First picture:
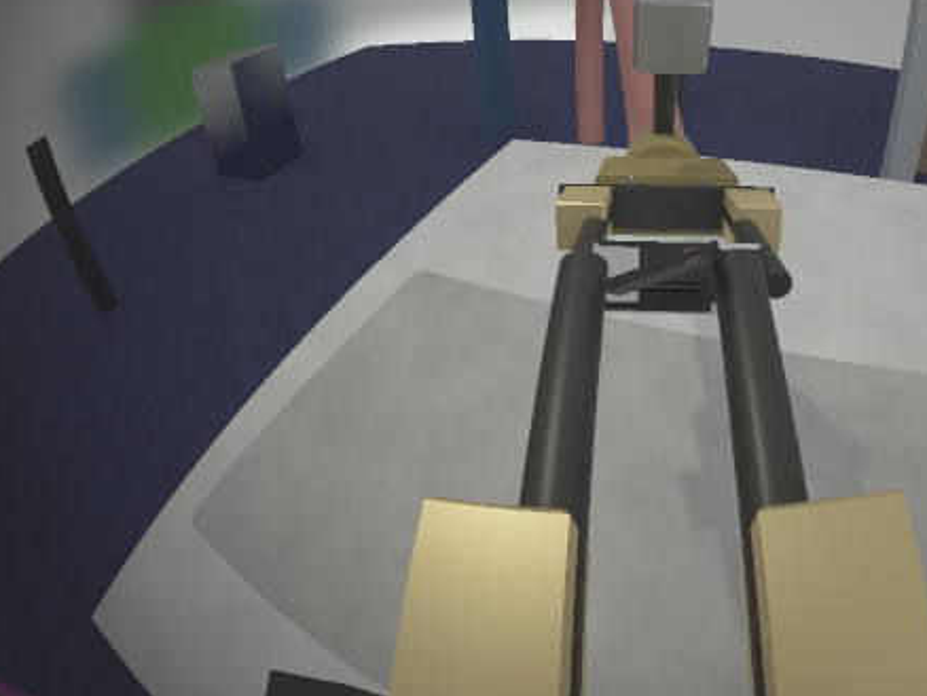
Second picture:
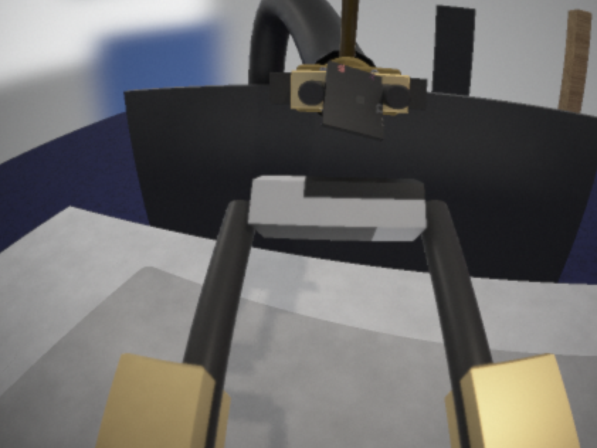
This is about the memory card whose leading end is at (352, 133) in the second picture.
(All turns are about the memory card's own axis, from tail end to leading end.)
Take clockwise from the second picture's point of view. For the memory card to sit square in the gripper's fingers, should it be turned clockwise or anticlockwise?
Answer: Anticlockwise

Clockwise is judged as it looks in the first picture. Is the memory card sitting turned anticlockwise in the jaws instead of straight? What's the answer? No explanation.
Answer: Yes

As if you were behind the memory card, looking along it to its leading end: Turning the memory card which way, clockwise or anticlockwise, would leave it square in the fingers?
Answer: Clockwise
